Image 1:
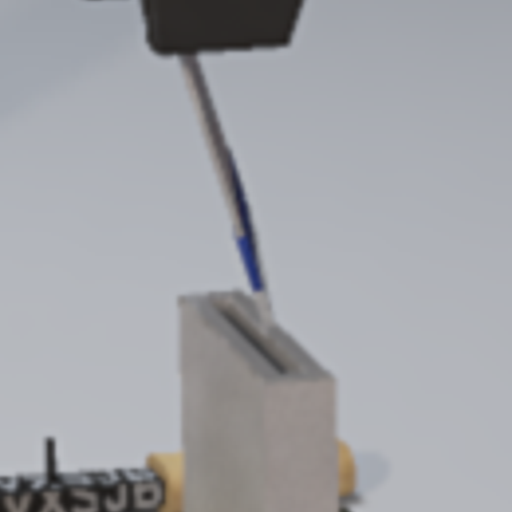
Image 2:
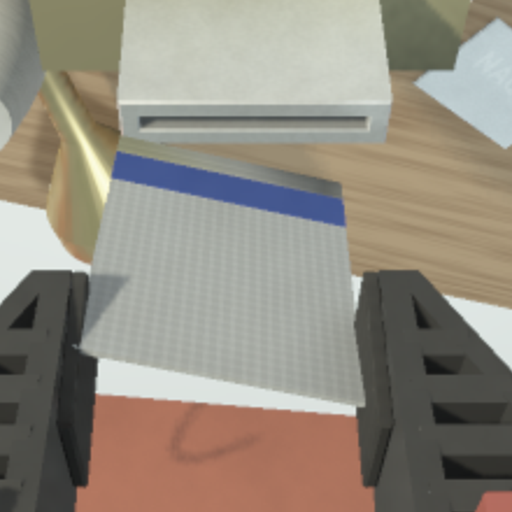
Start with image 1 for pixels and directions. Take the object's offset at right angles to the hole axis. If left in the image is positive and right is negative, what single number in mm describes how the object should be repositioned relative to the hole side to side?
+0.9 mm

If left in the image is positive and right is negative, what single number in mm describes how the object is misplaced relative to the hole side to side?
-0.9 mm

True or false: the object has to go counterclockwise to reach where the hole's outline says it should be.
True.

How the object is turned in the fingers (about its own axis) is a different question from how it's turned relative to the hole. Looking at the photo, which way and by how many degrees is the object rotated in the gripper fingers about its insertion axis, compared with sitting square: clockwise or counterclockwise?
clockwise, 13°

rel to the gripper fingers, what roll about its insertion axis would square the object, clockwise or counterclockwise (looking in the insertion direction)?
counterclockwise

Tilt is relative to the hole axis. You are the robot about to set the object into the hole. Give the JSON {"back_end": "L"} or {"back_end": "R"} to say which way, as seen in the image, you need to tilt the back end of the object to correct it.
{"back_end": "R"}

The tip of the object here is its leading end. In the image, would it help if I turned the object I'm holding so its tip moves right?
No

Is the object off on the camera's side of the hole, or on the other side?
the camera's side

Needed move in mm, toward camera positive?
-2.9 mm

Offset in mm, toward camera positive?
2.9 mm

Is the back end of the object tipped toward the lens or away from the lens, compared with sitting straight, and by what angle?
Toward the lens, 6°

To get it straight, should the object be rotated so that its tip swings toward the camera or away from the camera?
Toward the camera
